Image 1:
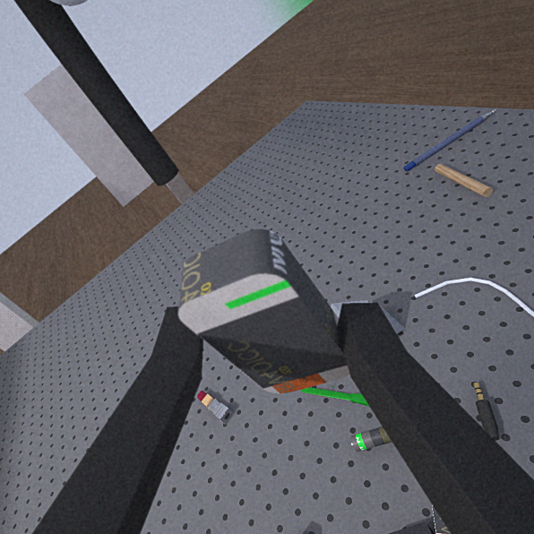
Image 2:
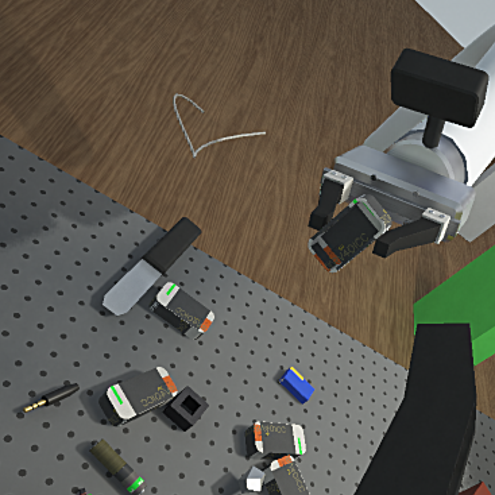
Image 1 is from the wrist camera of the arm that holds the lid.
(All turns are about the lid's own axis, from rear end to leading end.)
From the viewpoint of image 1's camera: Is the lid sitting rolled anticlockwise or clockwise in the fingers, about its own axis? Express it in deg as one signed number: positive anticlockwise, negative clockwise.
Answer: +30

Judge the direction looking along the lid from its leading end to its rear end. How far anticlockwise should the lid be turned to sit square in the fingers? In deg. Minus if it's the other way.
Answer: +30

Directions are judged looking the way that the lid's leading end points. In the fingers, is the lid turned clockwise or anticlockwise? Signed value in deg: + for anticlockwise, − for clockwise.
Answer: +30

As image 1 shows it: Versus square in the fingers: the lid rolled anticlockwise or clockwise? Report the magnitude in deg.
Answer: anticlockwise, 30°
